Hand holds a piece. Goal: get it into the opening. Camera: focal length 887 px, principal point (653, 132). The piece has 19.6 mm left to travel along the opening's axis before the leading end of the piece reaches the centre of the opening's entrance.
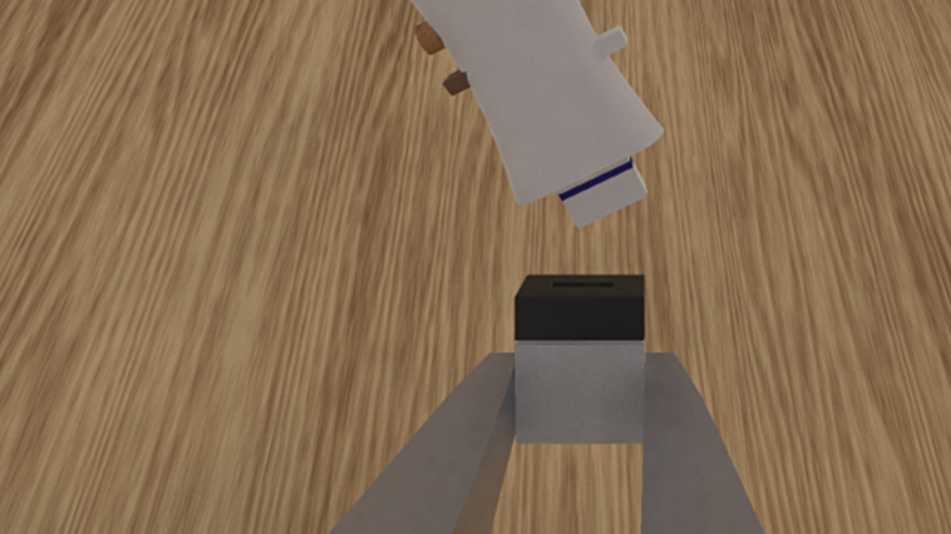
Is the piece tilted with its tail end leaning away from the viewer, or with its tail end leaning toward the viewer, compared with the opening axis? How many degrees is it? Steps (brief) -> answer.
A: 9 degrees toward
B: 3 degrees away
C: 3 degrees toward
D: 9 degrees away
If it were straight, the piece would be seen about 80° from end-on
It's seen about 71° from end-on
Its tail end leans 80 - 71 = 9° toward the viewer, so its tip points away from the viewer
So: A
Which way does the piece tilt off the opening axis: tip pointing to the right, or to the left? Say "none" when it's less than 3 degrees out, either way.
right
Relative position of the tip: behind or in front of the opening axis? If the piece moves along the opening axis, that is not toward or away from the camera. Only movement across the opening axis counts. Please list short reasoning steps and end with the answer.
Tip at (612, 208), opening at (582, 284)
Gap along the axis ≈ 19.6 mm
Pushed straight in, it lands at (613, 360)
Its miss has a component of 75.3 px toward the viewer
Scale that way ≈ 2.03 px/mm
Offset = 75.3 / 2.03 = 37.1 mm
So: in front
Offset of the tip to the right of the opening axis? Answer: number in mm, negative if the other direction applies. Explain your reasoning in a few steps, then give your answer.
Tip at (612, 208), opening at (582, 284)
Gap along the axis ≈ 19.6 mm
Pushed straight in, it lands at (613, 360)
Its miss has a component of 29.8 px to the right
Scale that way ≈ 6.75 px/mm
Offset = 29.8 / 6.75 = 4.4 mm
So: 4.4
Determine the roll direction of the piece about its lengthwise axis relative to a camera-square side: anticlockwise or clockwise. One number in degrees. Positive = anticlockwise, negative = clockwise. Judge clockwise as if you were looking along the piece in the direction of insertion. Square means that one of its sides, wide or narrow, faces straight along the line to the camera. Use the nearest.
-11
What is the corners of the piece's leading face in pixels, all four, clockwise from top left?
(580, 220), (645, 189), (646, 196), (579, 228)
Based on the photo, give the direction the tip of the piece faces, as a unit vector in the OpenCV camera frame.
[0.44, 0.86, 0.27]
